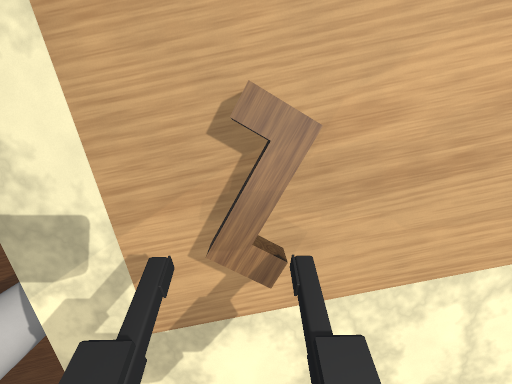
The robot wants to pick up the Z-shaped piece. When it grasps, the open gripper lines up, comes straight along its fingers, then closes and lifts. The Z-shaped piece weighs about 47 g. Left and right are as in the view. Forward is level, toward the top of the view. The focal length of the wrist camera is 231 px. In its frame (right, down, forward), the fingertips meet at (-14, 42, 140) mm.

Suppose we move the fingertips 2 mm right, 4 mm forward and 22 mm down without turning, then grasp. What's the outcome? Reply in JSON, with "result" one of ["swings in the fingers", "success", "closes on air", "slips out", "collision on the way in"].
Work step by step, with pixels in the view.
Open fingertips: (185, 239) and (287, 238)
Their height above the table: 11 mm
Way in: clear.
The fingers overlap it by 15 mm from their tips.
Width at the pads: 49 mm
Once gripped, the pads press on it about 20° from head-on.
Weight: about 47 g
Center of mass: (260, 191)
The pads can hold that.
Answer: {"result": "success"}

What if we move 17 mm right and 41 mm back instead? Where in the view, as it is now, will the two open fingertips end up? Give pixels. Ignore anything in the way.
(204, 319) and (313, 317)
